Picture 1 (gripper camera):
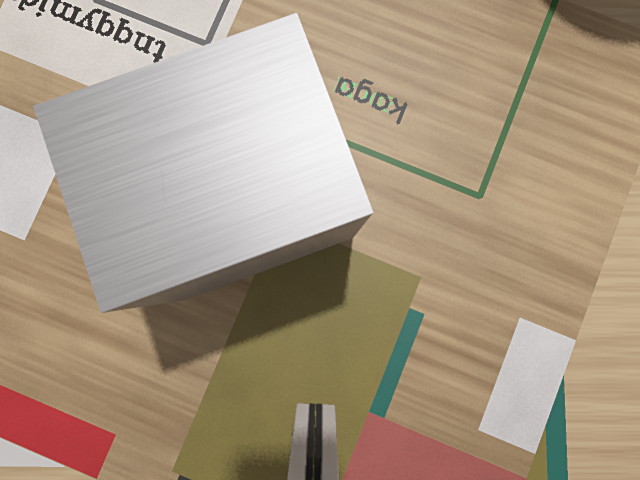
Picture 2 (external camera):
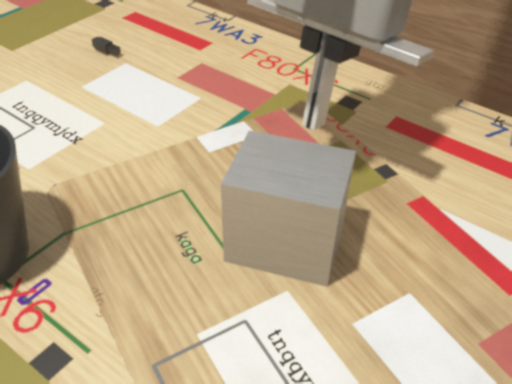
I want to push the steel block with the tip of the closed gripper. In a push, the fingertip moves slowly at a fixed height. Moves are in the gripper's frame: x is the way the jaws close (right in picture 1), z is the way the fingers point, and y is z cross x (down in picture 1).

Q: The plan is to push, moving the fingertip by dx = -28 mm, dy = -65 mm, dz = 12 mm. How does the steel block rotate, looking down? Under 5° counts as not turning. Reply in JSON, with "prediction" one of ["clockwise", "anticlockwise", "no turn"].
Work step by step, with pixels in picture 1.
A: The push goes from [314, 428] to [230, 195].
In picture 1, it goes mostly up.
The center of mass is at [228, 186]. Projected to the push's height, it's at [221, 178].
The push's line passes through the center of mass.
Pushing up, through the center of mass, slides it with almost no turn.
Answer: {"prediction": "no turn"}

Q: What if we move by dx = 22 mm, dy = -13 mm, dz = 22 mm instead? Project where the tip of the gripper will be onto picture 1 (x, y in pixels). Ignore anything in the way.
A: [386, 360]

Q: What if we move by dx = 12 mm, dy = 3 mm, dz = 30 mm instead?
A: [349, 396]
